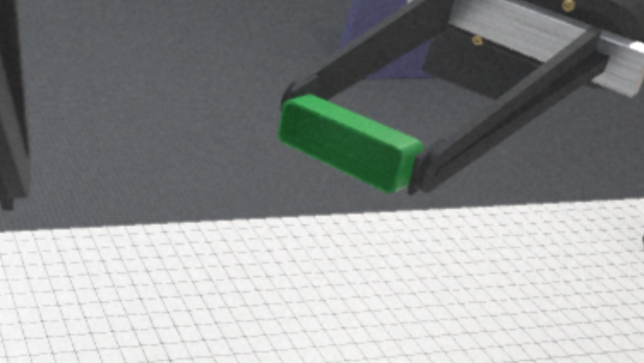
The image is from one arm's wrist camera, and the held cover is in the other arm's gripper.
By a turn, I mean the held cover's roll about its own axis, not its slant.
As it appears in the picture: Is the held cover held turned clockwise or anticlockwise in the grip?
Anticlockwise
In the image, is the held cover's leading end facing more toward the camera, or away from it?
Toward
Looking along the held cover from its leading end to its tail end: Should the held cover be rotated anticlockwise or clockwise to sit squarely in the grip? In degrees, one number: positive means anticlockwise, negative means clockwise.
-4.5
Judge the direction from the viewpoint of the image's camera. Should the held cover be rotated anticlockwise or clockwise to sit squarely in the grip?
Clockwise
